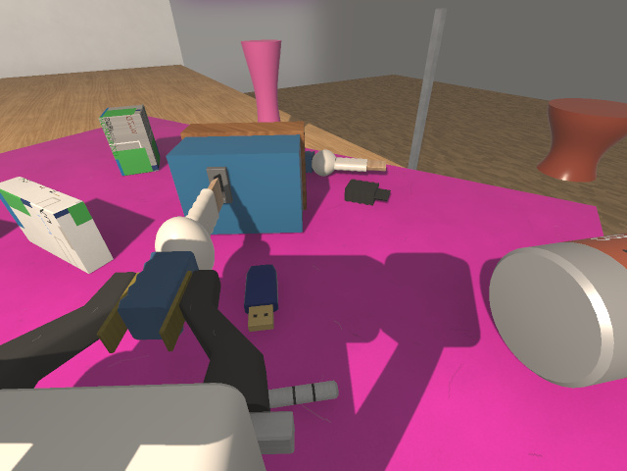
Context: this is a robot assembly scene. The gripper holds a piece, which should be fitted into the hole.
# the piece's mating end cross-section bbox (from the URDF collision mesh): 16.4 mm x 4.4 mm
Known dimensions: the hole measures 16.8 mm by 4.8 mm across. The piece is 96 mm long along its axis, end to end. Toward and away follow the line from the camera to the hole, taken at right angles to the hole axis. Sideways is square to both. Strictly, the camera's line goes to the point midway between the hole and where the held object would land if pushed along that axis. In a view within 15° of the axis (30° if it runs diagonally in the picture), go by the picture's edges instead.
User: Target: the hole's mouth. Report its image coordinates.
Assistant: (219, 187)
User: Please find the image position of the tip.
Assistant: (217, 190)
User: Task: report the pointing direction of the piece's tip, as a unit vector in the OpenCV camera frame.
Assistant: [-0.02, -0.58, 0.81]
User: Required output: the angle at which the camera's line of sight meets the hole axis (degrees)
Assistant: 31
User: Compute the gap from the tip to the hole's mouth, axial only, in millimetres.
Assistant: 9.3
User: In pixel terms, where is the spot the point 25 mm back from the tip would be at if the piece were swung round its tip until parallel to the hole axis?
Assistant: (206, 212)
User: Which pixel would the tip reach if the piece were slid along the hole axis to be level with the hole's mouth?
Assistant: (221, 183)
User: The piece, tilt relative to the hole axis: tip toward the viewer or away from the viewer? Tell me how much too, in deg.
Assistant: 0°
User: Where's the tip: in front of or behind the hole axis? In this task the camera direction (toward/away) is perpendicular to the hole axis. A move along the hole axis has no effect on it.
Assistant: In front
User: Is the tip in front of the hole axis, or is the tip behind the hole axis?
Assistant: In front
